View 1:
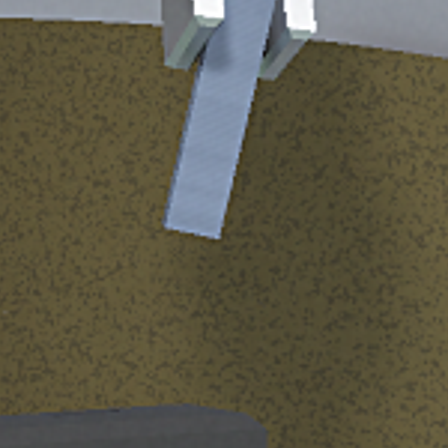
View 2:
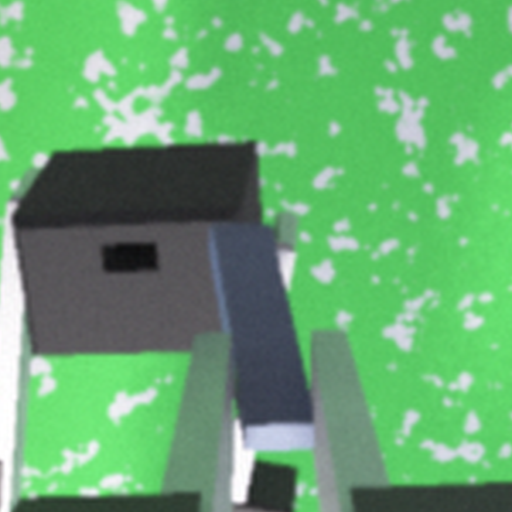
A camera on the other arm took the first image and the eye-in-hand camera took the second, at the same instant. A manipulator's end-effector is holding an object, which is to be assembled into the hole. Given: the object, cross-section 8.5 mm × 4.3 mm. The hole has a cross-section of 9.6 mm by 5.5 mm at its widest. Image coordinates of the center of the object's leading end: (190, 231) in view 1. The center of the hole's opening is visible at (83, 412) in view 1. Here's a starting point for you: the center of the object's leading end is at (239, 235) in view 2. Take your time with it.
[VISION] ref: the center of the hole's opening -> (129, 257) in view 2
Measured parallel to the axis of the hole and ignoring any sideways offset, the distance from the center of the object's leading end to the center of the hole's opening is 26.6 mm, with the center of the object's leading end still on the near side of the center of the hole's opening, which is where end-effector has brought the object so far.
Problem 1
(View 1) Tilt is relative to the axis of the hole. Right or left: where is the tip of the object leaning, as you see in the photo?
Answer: left
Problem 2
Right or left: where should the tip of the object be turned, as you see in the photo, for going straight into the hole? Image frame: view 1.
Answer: right
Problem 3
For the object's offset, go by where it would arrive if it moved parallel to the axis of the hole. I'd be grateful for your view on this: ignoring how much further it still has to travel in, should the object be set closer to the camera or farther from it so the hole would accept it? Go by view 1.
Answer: closer
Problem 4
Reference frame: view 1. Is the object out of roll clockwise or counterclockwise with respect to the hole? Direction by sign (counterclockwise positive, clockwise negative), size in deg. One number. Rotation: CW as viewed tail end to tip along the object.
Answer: -9
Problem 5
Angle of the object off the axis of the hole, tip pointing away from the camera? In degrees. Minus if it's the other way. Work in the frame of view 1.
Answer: 13
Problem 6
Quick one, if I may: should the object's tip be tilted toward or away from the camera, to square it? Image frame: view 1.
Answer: Toward
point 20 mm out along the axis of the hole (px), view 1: (76, 269)
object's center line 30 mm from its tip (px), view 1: (233, 45)
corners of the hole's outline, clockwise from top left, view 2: (100, 243), (156, 241), (159, 271), (103, 273)
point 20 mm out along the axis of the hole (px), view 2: (108, 309)
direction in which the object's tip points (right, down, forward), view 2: [-0.12, -0.72, 0.68]
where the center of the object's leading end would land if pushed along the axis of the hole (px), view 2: (253, 171)
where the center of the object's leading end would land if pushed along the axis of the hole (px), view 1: (197, 399)
